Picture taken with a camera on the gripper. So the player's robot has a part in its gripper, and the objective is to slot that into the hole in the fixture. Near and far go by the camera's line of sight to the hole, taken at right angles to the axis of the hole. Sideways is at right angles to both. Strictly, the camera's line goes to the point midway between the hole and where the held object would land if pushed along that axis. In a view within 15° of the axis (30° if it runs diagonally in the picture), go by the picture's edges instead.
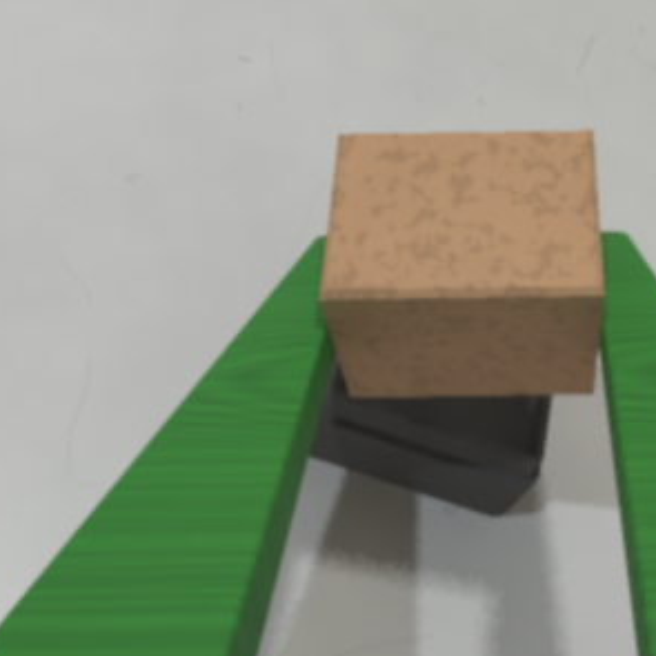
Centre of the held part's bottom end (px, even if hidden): (473, 318)
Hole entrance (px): (454, 357)
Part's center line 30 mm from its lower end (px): (464, 217)
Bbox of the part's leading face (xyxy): [358, 249, 587, 394]
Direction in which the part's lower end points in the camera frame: [0.01, 0.57, 0.82]
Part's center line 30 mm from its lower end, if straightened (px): (544, 216)
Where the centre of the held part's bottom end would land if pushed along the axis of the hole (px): (423, 391)
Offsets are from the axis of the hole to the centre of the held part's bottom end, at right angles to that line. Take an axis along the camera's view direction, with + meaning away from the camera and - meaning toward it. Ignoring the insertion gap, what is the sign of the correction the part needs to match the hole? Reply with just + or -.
+
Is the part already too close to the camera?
Yes
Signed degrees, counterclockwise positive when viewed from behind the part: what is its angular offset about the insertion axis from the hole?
+10
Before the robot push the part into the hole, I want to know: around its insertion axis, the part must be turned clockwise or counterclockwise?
Clockwise
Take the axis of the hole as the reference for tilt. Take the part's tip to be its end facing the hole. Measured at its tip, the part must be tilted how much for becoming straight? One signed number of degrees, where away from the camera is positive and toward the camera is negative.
-15°
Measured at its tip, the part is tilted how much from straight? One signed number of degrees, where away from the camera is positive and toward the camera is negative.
+15°
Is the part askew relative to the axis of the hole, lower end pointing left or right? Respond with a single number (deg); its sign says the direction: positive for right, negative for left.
19
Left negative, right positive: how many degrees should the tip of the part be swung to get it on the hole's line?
-19°
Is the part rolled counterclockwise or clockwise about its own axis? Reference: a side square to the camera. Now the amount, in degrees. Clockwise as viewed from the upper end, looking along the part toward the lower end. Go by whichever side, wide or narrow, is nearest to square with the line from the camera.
Clockwise, 5°
